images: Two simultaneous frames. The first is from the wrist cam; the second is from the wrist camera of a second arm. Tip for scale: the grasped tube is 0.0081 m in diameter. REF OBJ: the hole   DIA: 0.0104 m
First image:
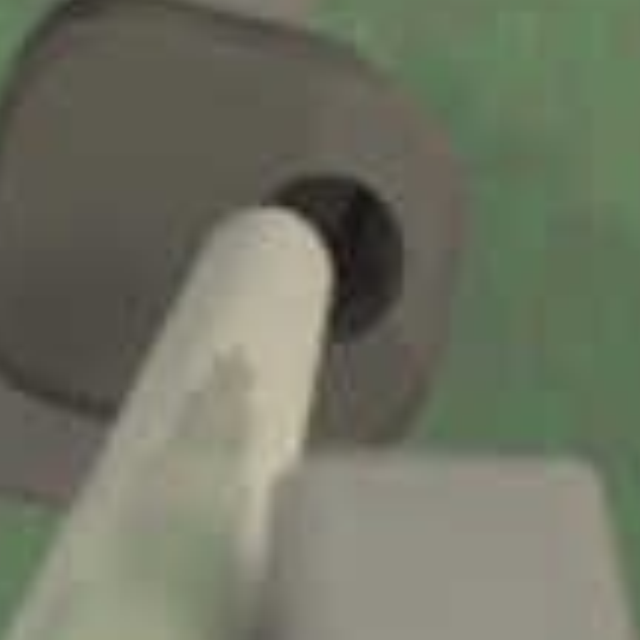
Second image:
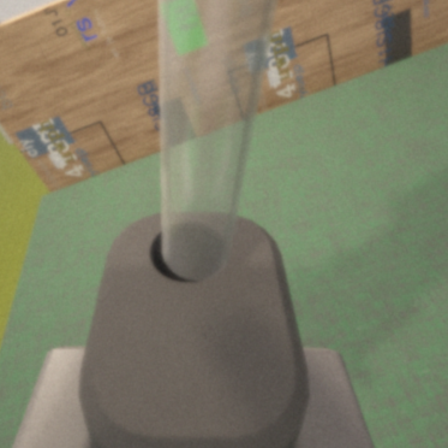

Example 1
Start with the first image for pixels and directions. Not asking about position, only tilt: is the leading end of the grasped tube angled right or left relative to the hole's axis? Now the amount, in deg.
right, 8 degrees

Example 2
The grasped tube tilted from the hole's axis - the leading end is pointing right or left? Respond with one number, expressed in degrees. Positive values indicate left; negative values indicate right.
-8
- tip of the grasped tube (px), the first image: (265, 276)
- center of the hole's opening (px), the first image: (324, 258)
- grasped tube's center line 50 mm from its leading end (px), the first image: (163, 577)
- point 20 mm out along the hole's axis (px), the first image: (361, 334)
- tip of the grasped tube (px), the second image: (196, 249)
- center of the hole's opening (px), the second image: (187, 250)
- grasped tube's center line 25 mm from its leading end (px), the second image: (211, 72)
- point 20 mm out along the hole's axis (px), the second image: (186, 125)
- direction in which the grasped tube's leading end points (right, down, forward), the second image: [-0.04, 0.75, 0.66]
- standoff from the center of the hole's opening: 4.8 mm
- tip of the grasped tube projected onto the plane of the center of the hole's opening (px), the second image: (196, 274)
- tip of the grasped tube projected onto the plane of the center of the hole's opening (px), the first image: (260, 260)
